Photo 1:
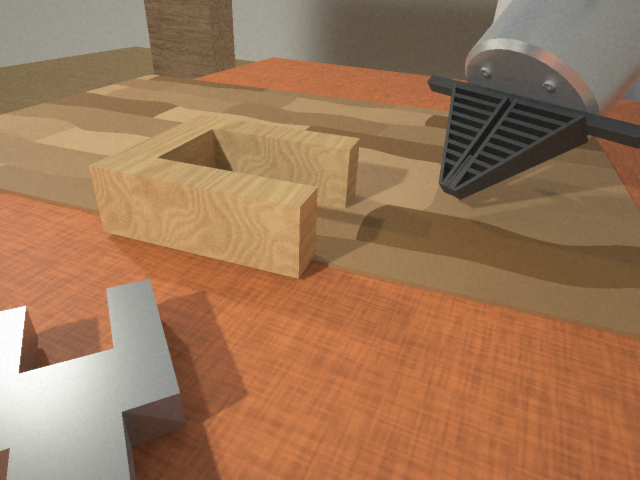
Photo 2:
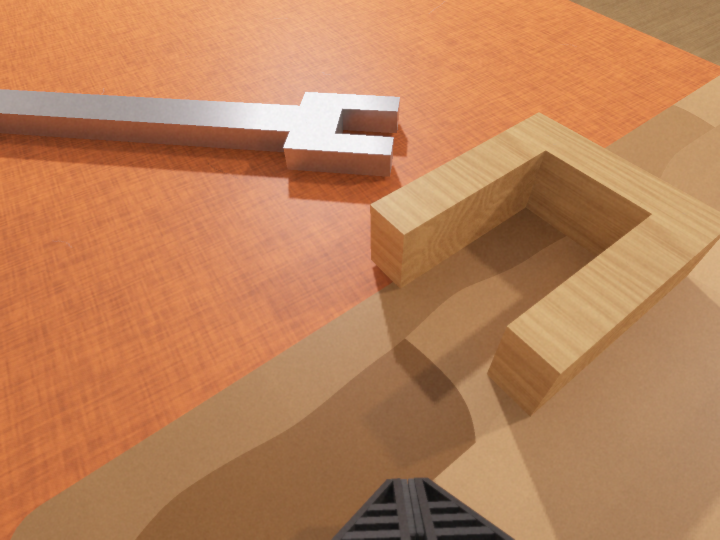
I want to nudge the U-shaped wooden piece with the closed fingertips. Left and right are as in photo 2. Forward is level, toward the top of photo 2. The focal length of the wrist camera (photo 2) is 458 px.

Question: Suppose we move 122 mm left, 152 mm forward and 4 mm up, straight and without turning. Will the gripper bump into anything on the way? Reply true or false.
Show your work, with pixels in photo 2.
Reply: Path of the gripper's tip: [407, 491] to [128, 144]
Height above the table: 13 mm to 17 mm
Nothing is in the way.
Answer: false
